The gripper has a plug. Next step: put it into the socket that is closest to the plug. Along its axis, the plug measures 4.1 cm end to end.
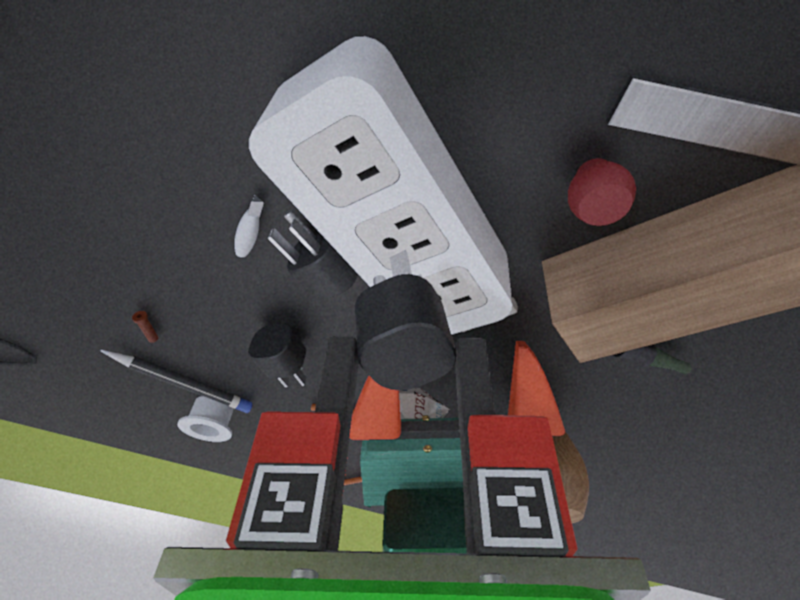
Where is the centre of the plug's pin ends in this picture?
[393, 272]

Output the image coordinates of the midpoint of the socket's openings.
[402, 238]

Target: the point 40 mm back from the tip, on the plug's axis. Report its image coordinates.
[408, 357]

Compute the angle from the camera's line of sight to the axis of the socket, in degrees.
42 degrees

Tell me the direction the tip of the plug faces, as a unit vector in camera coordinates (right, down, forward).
[-0.13, -0.66, 0.74]

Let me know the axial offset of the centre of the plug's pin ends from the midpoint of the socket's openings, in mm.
23.8 mm

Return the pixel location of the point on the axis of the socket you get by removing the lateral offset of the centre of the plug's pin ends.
[396, 281]

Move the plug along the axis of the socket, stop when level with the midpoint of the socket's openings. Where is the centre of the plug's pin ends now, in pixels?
[399, 229]

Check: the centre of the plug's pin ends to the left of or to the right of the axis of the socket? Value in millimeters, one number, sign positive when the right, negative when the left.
-1.6

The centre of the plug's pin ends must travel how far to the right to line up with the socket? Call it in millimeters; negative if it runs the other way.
1.6

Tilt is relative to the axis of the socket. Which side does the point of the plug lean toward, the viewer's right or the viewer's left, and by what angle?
The viewer's left, 11°

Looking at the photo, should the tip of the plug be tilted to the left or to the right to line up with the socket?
To the right.

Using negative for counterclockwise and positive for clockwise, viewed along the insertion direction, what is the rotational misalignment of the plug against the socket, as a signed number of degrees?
+5°

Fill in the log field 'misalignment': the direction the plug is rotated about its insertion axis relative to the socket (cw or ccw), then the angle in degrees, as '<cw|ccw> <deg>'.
cw 5

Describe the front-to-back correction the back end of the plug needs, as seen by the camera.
Leaning away from the camera

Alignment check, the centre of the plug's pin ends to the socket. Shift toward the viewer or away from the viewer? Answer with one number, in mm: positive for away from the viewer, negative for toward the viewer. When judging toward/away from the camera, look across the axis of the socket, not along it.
4.5

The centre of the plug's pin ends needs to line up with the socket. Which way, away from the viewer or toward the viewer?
Away

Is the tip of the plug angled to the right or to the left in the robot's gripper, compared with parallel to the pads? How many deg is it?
Left, 9 degrees
